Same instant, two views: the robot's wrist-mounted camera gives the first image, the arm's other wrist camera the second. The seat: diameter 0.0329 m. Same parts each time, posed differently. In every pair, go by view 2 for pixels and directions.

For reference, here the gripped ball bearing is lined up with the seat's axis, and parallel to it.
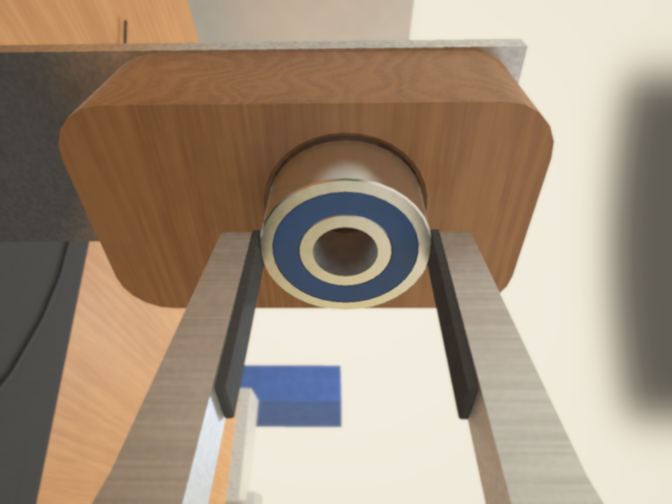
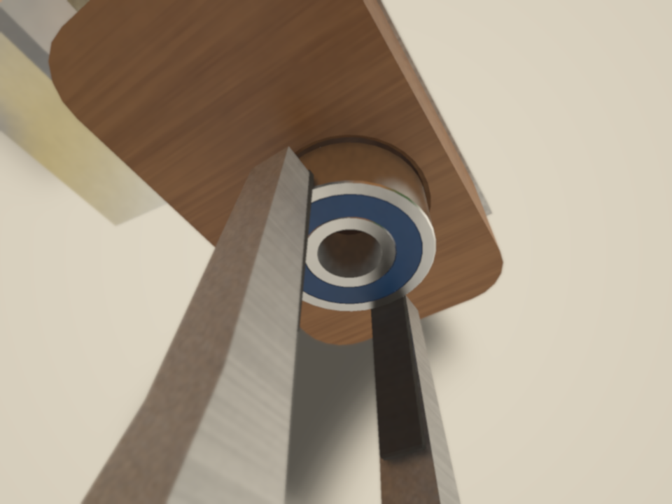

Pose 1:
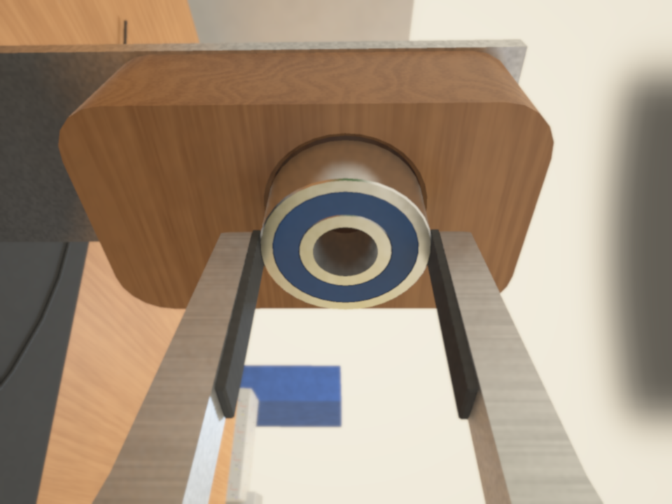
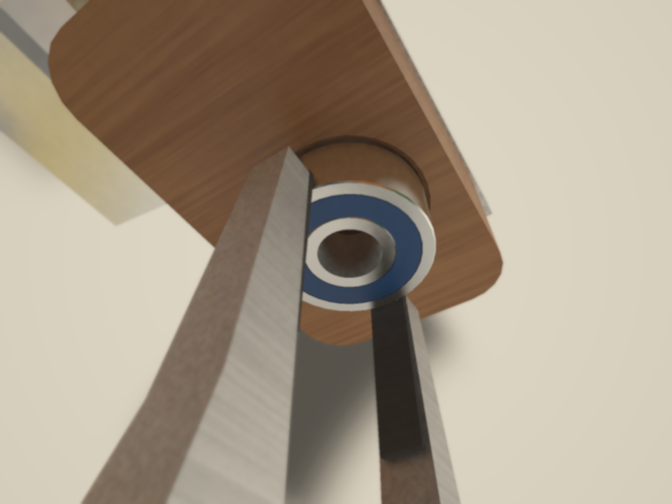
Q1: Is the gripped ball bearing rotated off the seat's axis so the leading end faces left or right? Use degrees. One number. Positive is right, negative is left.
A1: 0

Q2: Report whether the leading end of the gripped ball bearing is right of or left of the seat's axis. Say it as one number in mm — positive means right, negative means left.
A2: 0.1
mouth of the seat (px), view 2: (348, 209)
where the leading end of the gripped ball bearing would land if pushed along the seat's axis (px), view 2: (349, 209)
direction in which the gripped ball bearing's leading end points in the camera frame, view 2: [0.01, -0.66, 0.76]
